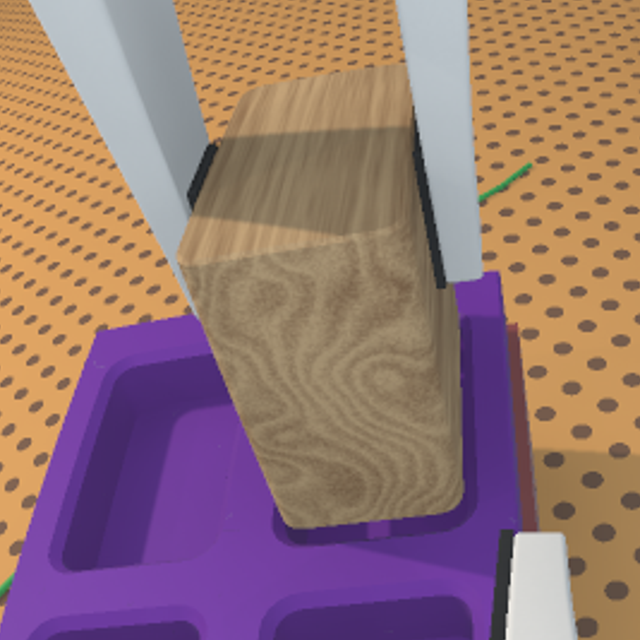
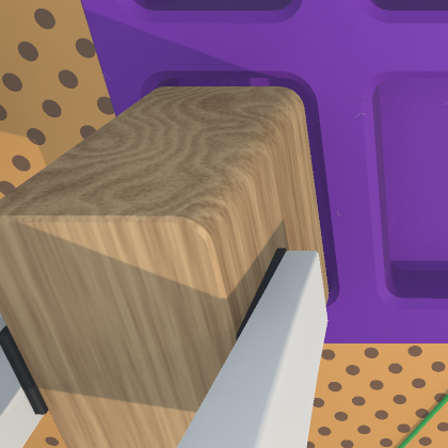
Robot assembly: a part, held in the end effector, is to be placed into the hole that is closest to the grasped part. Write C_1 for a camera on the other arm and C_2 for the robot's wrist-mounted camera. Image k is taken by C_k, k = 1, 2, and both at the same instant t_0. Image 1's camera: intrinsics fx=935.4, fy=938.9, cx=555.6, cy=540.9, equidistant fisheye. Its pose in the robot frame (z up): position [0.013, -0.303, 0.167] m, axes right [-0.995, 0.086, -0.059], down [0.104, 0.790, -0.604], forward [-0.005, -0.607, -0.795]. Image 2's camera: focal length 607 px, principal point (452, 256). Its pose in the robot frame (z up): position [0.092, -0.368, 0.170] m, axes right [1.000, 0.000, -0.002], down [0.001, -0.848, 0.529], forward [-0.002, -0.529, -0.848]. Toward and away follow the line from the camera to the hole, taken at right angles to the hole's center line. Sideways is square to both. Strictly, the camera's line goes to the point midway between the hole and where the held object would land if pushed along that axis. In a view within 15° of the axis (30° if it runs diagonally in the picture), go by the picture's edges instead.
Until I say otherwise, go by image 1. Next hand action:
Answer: It's lined up and straight, so push it straight in.
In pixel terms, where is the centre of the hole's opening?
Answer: (378, 414)
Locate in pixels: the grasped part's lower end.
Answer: (377, 408)
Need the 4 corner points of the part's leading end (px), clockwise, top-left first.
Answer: (312, 328), (456, 309), (460, 511), (284, 530)
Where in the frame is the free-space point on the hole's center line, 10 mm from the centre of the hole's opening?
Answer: (367, 376)
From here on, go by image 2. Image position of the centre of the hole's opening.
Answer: (249, 203)
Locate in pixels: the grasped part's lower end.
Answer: (247, 207)
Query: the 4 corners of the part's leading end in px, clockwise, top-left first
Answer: (148, 88), (299, 88), (328, 303), (205, 302)
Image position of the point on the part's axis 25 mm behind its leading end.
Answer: (210, 265)
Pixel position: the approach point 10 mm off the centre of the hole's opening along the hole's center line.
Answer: (236, 224)
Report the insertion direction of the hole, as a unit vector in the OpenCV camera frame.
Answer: [0.00, -0.53, 0.85]
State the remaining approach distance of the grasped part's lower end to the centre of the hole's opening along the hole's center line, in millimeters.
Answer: 1.2 mm
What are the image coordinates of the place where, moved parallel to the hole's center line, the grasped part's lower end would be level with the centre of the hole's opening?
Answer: (249, 204)
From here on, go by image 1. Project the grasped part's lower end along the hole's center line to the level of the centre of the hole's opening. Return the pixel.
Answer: (378, 413)
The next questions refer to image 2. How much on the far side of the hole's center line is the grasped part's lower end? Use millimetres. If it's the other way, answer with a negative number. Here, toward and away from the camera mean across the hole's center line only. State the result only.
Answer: +0.2
